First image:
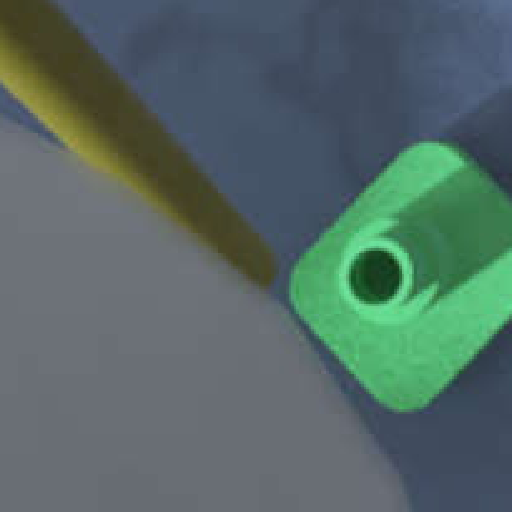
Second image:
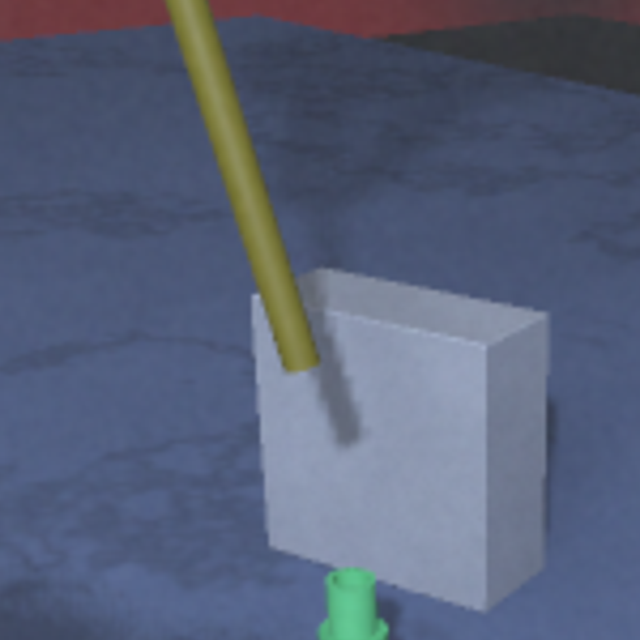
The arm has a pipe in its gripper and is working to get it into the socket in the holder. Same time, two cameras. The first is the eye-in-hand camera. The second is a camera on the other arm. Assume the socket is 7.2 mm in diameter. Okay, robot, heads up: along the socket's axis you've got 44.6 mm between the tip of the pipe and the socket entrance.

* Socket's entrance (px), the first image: (375, 276)
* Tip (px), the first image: (246, 269)
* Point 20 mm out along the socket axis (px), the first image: (346, 287)
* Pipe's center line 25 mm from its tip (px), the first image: (181, 202)
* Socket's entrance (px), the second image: (350, 579)
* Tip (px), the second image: (303, 367)
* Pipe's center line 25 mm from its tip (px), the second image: (259, 230)
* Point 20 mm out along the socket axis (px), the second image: (346, 485)
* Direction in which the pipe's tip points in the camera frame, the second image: [0.25, 0.91, 0.33]
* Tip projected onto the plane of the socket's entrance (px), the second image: (315, 586)
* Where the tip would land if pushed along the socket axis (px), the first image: (328, 248)

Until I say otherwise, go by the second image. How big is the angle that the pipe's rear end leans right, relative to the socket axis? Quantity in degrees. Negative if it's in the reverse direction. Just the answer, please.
-14

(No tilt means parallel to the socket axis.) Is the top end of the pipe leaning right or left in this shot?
Left.

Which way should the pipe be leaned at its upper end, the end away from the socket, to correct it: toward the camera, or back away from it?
Toward the camera

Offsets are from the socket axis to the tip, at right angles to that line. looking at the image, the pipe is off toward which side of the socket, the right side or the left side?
the left side

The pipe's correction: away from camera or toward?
Away from the camera.

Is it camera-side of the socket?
Yes.
